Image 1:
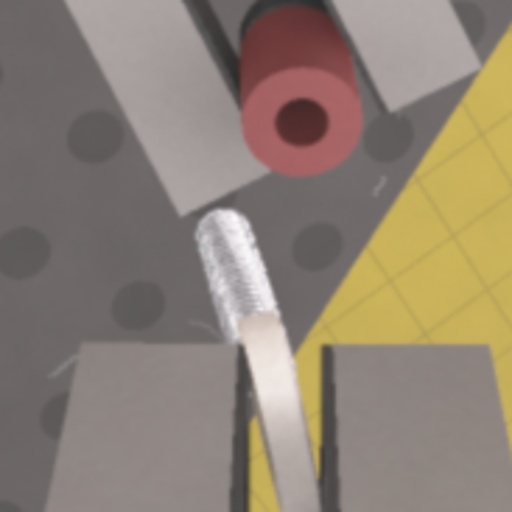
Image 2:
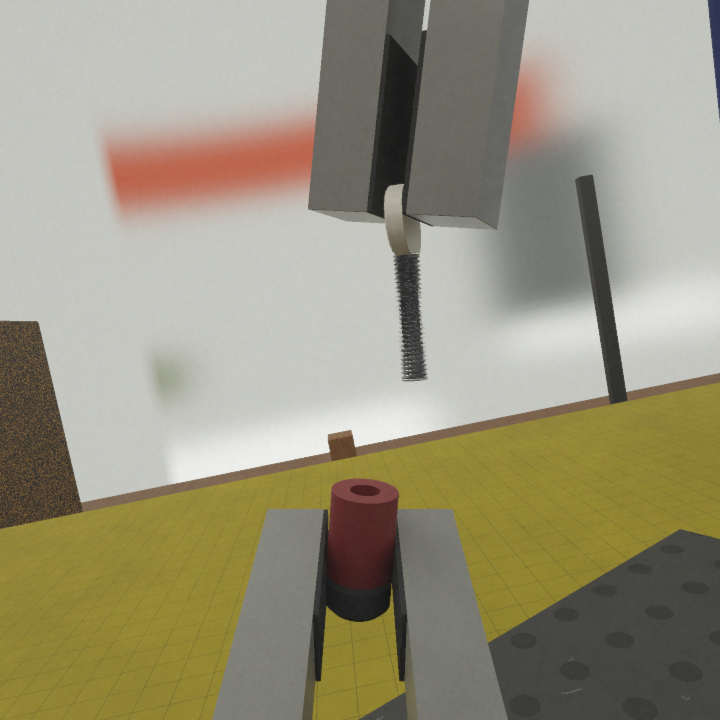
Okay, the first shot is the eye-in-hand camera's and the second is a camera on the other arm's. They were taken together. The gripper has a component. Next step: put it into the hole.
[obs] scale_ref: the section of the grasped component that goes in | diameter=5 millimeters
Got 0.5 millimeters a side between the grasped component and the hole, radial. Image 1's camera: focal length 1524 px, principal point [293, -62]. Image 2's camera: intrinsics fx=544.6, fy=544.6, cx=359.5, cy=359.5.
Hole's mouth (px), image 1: [301, 122]
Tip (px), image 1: [222, 230]
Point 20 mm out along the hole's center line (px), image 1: [312, 219]
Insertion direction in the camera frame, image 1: [-0.04, -0.35, 0.94]
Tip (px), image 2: [414, 379]
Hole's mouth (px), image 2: [365, 490]
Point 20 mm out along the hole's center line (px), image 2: [372, 388]
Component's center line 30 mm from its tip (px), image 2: [403, 210]
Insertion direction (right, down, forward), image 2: [-0.07, 0.99, 0.13]
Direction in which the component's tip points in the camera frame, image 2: [0.08, 1.00, 0.06]
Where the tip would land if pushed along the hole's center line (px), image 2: [404, 501]
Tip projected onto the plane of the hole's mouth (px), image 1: [222, 117]
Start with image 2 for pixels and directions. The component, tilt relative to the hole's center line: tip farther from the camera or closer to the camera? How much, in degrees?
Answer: Closer, 3°
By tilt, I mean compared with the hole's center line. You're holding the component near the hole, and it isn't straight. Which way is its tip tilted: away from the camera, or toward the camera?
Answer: toward
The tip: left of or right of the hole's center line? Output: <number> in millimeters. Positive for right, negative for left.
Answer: 8
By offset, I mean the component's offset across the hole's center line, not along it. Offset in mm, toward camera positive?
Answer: 4 mm
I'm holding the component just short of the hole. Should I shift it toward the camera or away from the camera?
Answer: I should shift it away from the camera.
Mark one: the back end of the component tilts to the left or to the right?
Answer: left
